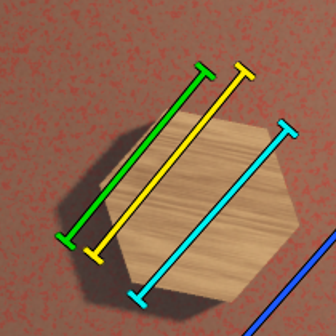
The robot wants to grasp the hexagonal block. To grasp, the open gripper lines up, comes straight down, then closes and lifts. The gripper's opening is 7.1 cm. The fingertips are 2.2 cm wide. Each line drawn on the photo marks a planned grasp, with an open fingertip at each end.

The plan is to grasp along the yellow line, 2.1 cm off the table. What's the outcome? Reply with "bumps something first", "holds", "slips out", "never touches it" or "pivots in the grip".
never touches it
